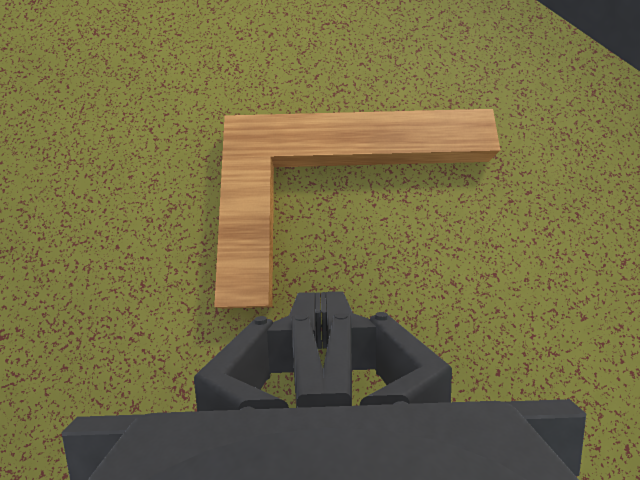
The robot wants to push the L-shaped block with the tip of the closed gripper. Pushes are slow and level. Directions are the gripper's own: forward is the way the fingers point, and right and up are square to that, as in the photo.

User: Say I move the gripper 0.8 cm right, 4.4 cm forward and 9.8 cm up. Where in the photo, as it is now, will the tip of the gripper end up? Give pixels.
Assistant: (327, 115)

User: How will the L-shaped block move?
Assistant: It slides along with almost no turn.

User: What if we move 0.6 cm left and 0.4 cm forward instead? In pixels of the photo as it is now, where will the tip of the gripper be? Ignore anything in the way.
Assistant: (308, 305)
